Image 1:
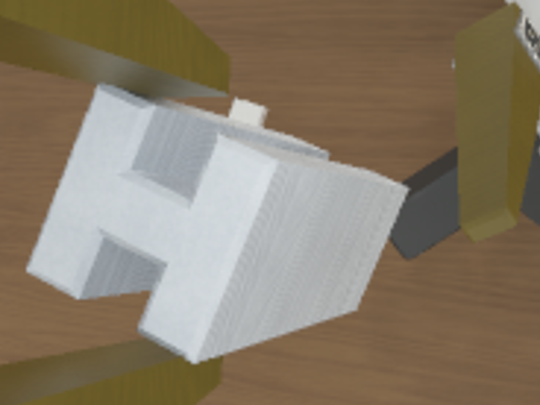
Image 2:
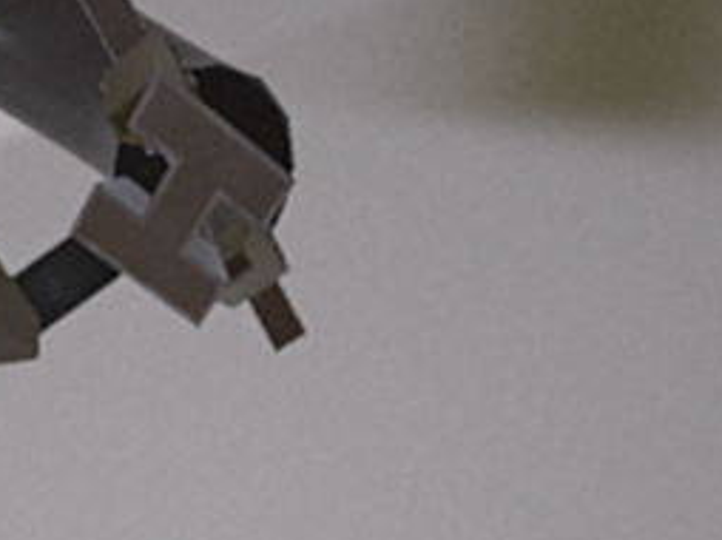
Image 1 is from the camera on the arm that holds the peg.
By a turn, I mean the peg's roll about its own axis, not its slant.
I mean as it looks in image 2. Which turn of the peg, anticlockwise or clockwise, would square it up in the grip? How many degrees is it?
Clockwise, 23 degrees
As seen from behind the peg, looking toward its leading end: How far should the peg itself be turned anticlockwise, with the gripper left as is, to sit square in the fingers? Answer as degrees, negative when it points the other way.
23
